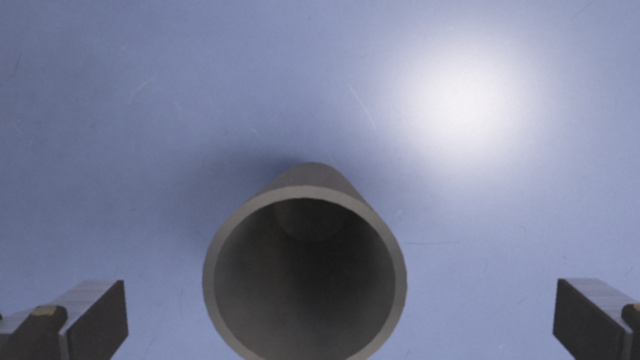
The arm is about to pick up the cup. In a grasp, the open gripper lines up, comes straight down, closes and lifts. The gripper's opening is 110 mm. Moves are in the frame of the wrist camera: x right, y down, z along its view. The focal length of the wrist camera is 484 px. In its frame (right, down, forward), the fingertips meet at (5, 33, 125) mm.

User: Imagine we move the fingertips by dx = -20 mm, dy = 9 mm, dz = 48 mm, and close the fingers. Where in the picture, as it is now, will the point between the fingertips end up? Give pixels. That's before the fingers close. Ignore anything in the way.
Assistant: (277, 297)

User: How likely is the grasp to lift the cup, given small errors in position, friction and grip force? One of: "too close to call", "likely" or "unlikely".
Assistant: too close to call

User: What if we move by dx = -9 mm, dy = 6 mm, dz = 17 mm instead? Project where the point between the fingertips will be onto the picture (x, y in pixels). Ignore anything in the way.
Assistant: (305, 312)

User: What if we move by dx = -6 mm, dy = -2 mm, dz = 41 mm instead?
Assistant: (317, 269)

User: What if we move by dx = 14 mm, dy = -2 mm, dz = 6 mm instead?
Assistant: (389, 294)

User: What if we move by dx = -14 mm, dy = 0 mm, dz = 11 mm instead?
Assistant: (288, 296)

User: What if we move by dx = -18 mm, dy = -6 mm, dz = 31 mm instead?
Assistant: (280, 262)

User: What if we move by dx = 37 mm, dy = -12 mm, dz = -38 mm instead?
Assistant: (553, 297)
